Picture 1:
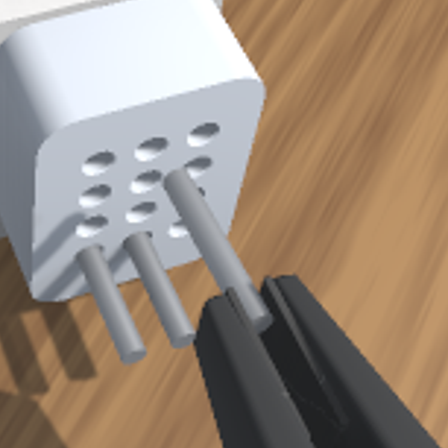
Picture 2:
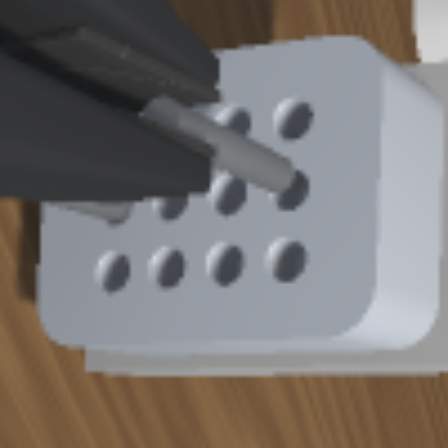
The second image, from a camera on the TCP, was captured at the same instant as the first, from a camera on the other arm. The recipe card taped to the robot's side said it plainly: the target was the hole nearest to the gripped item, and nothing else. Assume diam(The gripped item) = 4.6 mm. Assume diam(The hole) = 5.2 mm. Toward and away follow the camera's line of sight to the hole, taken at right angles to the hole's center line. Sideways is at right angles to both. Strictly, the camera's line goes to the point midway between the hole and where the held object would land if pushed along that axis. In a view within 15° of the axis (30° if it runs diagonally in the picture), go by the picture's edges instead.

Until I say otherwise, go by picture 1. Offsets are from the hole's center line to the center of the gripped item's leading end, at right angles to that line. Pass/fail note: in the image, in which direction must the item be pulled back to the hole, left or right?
Left

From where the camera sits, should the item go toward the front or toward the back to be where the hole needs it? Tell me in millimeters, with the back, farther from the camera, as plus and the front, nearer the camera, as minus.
+2.8 mm

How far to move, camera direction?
2.8 mm away from the camera.

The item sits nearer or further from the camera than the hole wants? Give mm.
Nearer, 2.8 mm.

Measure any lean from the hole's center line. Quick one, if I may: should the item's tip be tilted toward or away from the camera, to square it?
Toward

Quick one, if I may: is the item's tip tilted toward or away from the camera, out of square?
Away

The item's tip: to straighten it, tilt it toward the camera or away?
Toward, by 4°.

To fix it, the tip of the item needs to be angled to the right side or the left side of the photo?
It needs to be angled to the right side.

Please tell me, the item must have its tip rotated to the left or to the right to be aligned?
To the right.

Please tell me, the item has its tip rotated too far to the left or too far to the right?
Too far to the left.
